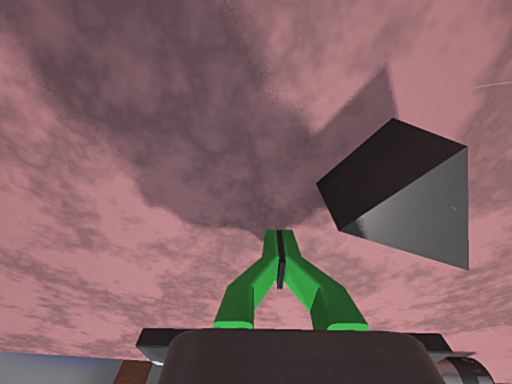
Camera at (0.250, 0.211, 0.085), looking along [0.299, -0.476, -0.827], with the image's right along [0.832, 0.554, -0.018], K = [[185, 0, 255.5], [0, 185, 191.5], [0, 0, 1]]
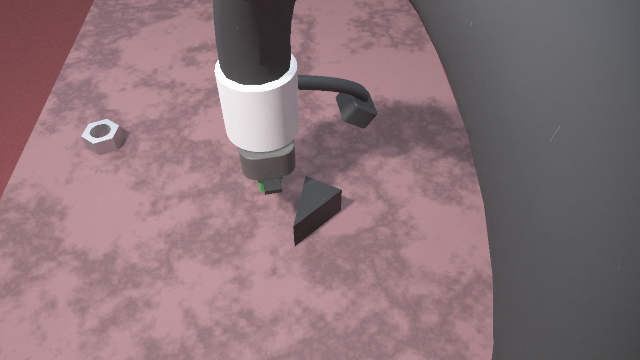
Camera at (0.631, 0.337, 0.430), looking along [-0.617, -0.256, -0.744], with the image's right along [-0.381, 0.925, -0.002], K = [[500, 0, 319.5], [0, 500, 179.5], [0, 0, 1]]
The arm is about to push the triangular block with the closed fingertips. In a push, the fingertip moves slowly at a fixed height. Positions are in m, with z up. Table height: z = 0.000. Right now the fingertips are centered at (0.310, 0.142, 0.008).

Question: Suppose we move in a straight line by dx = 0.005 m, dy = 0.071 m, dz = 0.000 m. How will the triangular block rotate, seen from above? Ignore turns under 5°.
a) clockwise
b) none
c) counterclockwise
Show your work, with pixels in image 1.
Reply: The push goes from (277, 243) to (384, 159).
In image 1, it goes mostly right.
The center of mass is at (395, 198). Projected to the push's height, it's at (383, 187).
The push's line passes above the center of mass.
Pushing right, above the center of mass, turns it clockwise.
Answer: a

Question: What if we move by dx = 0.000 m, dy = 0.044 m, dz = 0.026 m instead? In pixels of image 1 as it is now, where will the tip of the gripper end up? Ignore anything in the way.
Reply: (352, 233)

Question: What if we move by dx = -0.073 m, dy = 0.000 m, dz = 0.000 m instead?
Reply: (162, 187)

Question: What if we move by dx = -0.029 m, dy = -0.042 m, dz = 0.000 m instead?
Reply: (205, 260)

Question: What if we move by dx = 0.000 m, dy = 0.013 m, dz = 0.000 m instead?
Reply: (291, 230)

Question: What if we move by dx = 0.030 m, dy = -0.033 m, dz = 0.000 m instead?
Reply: (282, 282)
